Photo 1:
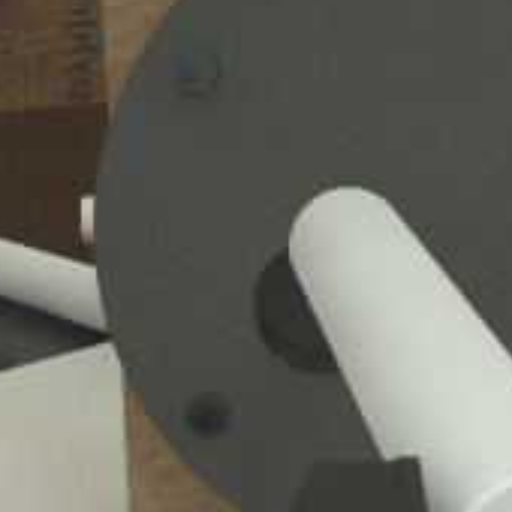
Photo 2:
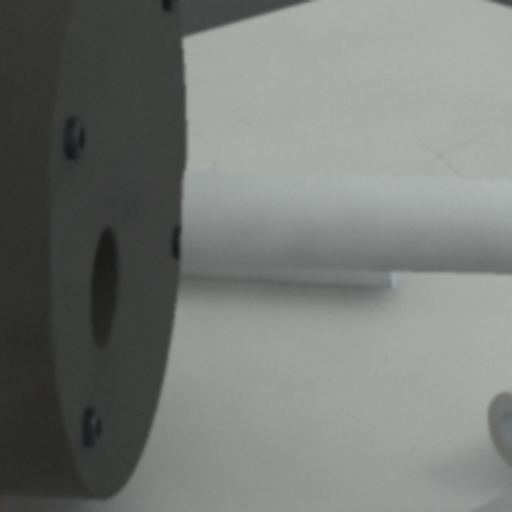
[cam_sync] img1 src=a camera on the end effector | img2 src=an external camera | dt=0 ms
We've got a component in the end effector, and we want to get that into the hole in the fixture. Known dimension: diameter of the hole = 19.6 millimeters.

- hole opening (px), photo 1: [322, 308]
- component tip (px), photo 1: [346, 245]
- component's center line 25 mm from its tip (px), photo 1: [381, 300]
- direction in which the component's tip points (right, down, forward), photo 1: [-0.15, -0.39, 0.91]
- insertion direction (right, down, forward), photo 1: [0.00, -0.35, 0.94]
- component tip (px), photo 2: [183, 218]
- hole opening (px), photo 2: [105, 289]
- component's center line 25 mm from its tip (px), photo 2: [340, 222]
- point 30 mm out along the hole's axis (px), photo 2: [292, 298]
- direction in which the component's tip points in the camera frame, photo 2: [-0.99, -0.03, -0.11]
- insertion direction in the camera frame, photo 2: [-1.00, -0.04, 0.05]
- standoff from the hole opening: 0.0122 m
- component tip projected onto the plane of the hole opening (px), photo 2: [107, 214]
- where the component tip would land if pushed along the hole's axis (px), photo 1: [346, 226]
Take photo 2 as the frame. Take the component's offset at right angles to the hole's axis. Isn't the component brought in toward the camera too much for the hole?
Yes
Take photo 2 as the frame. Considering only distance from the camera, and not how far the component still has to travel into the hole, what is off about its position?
It is too close to the camera
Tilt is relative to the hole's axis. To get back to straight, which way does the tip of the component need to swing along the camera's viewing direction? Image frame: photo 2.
Away from the camera
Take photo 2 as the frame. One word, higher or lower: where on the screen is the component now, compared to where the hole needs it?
higher
